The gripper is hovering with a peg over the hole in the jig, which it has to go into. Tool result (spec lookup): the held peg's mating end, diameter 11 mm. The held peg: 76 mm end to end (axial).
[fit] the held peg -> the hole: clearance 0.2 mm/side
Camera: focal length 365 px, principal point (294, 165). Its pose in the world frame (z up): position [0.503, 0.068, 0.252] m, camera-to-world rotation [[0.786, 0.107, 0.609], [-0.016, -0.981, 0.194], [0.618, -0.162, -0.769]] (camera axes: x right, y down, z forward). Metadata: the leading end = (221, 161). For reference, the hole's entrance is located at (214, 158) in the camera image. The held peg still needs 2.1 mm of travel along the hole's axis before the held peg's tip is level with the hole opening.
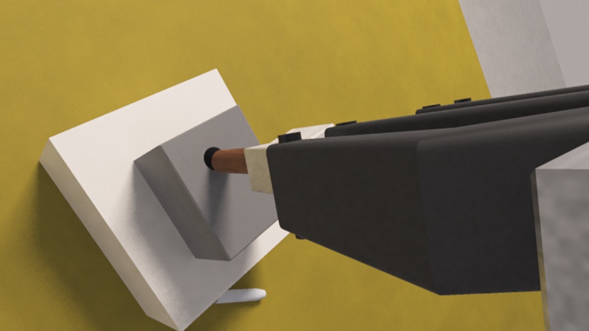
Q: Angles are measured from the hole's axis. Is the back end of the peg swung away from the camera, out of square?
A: No
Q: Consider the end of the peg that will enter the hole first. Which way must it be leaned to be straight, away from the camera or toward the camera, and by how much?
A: Toward the camera, 7°
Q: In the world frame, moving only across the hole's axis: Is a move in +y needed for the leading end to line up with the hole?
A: Yes
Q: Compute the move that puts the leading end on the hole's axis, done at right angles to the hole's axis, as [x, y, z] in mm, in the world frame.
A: [-2.5, 1.4, 0.0]
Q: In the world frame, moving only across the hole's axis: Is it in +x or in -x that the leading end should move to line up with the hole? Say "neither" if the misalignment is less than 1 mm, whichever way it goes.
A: -x
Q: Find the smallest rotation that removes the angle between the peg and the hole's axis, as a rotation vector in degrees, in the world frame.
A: [-10, 3, 0]
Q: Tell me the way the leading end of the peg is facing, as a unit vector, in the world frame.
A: [0.05, 0.17, -0.98]
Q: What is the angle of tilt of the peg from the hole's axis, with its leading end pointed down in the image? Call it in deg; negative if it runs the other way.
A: -8
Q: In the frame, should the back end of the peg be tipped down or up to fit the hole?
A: up
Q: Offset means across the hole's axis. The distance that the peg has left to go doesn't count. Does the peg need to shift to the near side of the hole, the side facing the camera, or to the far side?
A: near
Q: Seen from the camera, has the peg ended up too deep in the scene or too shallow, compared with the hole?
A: Too deep
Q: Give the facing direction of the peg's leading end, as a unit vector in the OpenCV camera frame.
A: [-0.58, 0.00, 0.82]
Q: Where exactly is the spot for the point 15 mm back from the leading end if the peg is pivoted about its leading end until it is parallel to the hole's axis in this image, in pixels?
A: (237, 155)
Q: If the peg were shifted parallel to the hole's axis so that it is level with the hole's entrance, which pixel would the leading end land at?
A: (219, 162)
